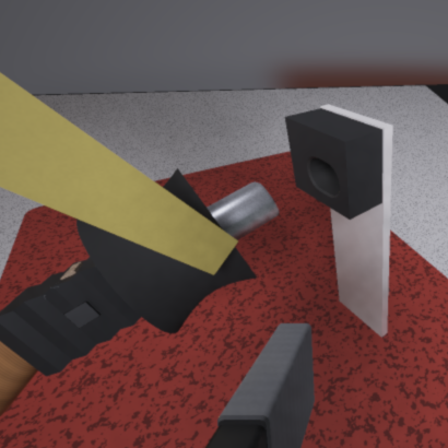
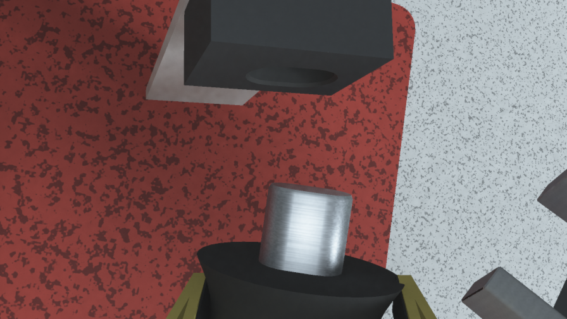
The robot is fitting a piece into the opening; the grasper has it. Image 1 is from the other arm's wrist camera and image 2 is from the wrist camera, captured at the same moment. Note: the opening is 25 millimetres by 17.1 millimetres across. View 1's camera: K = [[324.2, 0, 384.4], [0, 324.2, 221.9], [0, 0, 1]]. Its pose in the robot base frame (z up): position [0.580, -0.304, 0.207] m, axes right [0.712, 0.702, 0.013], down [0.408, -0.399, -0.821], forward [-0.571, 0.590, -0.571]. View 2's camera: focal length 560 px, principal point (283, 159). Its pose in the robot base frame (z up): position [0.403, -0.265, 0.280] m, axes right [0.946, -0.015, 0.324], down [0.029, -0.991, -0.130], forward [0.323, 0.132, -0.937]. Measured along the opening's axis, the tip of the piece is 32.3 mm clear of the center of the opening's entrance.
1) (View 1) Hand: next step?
Tilt the piece's back end 9° up in the image and 11° toward the camera, pivoting on its tip. Roll it 21° clockwise, as seen from its back end. Shift the piece 1 mm down in the image and 5 mm away from the camera. Then push it straight in.
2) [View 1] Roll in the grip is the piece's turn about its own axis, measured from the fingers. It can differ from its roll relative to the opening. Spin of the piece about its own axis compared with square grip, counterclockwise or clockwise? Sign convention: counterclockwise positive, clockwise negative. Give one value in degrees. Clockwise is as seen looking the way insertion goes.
1
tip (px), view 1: (266, 197)
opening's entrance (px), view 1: (322, 177)
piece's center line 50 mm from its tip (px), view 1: (146, 267)
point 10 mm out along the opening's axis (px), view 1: (305, 183)
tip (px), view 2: (311, 189)
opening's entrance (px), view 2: (291, 77)
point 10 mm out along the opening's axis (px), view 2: (292, 111)
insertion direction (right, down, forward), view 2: [-0.02, -0.99, 0.13]
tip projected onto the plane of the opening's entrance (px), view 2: (308, 76)
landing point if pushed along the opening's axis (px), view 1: (327, 174)
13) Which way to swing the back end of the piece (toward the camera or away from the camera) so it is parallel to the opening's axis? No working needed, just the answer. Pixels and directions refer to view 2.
toward
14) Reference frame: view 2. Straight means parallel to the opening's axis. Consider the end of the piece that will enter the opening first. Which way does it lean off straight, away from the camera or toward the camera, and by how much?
Toward the camera, 11°
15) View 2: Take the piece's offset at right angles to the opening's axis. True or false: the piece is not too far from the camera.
True
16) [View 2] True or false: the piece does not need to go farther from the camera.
False
